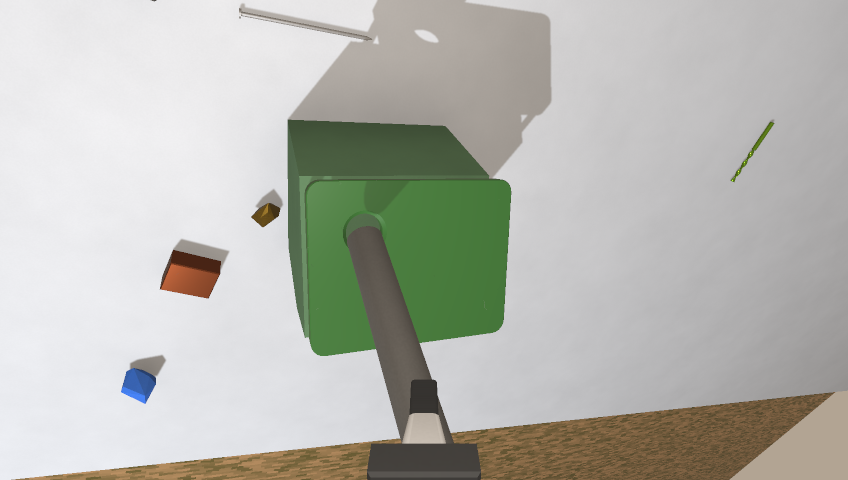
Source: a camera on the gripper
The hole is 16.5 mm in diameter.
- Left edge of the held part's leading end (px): (349, 238)

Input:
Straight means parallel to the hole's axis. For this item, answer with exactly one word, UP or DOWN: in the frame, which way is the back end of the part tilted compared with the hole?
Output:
DOWN
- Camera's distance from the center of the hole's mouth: 19.8 cm
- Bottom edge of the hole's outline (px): (365, 251)
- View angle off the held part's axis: 48°
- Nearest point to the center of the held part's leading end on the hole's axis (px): (371, 237)
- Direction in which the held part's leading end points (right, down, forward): [-0.30, -0.71, 0.63]

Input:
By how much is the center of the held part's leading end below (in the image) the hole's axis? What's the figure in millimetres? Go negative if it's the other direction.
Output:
-1
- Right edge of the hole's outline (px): (383, 231)
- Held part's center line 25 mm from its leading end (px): (378, 284)
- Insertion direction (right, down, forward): [-0.35, -0.20, 0.92]
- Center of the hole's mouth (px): (365, 232)
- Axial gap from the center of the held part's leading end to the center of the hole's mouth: 12 mm
